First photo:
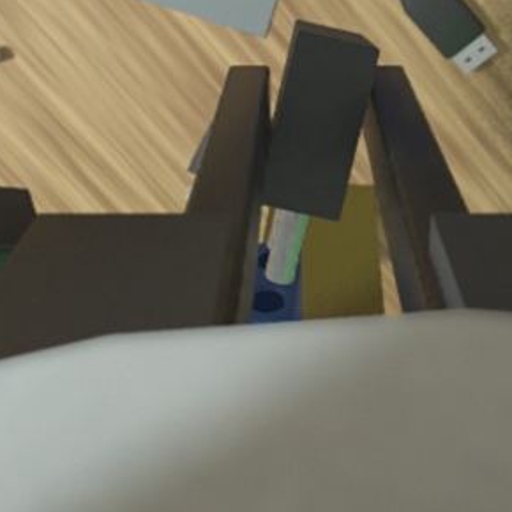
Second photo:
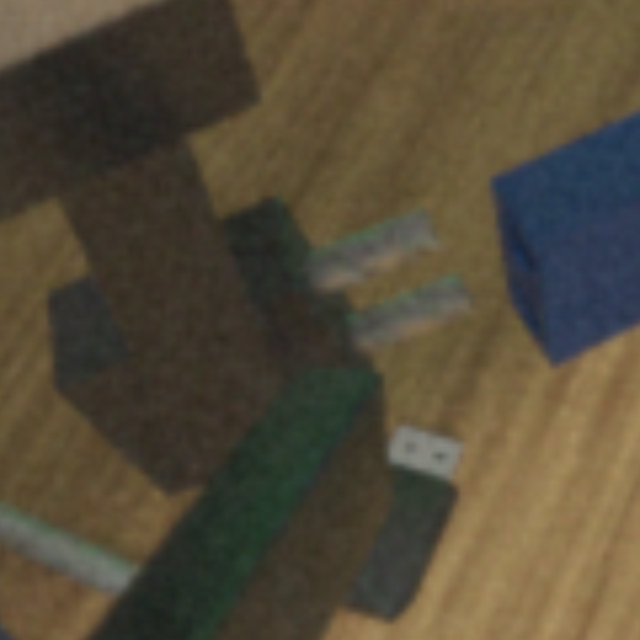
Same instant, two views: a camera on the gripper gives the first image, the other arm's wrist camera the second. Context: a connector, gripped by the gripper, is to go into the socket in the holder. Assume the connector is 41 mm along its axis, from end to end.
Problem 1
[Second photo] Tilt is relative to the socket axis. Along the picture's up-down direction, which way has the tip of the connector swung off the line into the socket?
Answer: Downward
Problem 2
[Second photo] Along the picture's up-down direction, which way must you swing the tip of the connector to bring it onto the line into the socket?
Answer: Upward
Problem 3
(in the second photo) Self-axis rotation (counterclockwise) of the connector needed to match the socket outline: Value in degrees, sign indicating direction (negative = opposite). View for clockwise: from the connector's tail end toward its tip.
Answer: -3
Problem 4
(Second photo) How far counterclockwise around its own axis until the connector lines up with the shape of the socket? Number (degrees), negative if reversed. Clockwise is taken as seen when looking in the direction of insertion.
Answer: -3
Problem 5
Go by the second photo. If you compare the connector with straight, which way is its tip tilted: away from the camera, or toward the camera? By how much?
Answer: Toward the camera, 17 degrees
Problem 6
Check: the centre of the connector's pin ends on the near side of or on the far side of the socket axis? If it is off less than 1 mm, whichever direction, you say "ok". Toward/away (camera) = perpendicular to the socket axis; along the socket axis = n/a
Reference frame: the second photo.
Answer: near side
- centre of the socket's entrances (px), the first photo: (269, 277)
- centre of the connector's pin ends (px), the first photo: (279, 261)
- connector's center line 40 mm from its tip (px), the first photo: (332, 38)
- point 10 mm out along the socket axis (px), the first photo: (269, 228)
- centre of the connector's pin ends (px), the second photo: (449, 260)
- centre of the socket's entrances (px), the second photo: (520, 277)
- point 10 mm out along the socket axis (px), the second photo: (438, 317)
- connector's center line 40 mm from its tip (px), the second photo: (115, 395)
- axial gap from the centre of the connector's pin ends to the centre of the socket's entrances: 7 mm
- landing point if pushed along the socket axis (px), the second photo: (506, 233)
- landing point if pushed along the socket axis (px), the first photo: (279, 295)
